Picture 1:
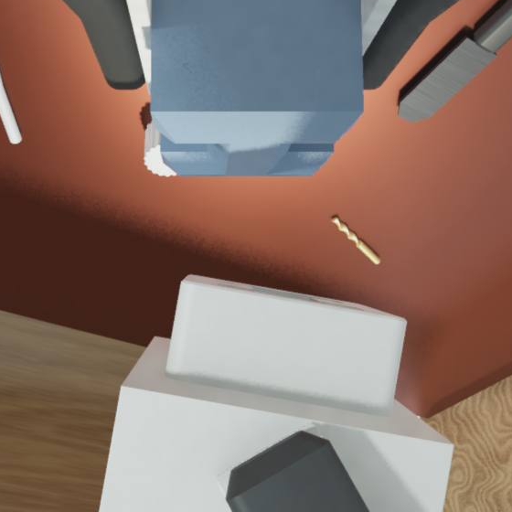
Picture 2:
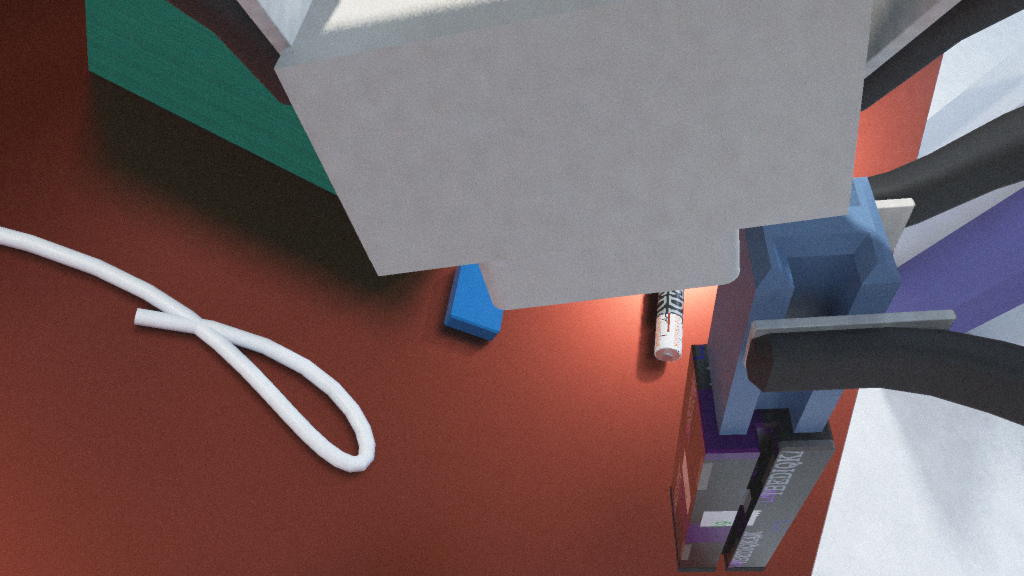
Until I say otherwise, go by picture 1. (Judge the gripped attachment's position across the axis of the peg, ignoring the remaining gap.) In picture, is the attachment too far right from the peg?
Yes

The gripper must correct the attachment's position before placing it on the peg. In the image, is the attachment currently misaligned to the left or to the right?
To the right

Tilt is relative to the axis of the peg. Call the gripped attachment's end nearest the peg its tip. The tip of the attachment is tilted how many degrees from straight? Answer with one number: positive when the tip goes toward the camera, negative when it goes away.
+5°

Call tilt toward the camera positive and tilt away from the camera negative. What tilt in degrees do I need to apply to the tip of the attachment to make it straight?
-5°

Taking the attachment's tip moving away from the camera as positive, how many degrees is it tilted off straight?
-5°

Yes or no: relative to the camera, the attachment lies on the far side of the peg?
Yes

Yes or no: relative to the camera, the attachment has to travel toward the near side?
Yes

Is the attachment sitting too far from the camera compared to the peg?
Yes

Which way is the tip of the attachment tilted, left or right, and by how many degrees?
Right, 10 degrees
